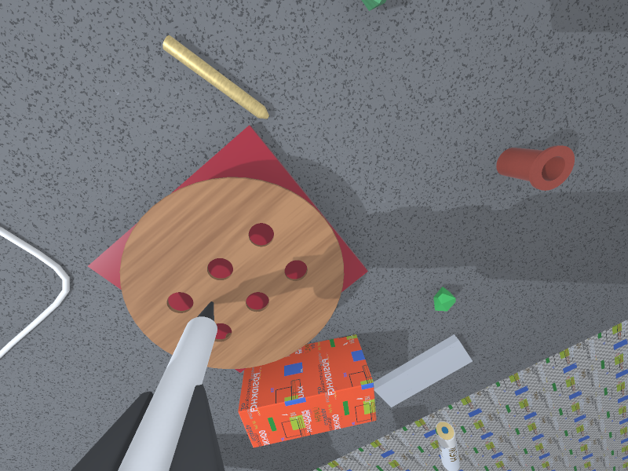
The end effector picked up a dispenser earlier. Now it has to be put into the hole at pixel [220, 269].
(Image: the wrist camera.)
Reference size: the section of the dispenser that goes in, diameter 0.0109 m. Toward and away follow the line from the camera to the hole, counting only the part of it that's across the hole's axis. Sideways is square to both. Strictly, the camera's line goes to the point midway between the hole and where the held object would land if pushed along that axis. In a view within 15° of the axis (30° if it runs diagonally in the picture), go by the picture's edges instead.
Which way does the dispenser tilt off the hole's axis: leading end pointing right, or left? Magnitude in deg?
2.3 deg right
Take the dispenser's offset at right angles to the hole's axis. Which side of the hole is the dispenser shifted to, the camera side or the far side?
The far side, 21 mm.
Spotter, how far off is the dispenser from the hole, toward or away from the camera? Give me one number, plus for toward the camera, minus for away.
-21 mm
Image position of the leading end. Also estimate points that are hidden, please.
[211, 303]
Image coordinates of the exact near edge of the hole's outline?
[223, 258]
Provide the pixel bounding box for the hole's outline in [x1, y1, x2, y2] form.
[207, 258, 233, 280]
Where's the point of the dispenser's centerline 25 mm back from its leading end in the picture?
[200, 333]
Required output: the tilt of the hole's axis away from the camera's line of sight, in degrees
27.5
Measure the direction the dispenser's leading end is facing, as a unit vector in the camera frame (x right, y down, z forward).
[-0.16, -0.32, 0.93]
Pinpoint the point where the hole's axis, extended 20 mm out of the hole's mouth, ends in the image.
[214, 289]
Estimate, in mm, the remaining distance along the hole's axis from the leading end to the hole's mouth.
0 mm
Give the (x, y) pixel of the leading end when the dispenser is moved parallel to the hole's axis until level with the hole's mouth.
[211, 303]
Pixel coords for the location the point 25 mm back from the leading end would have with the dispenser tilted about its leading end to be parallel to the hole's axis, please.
[202, 334]
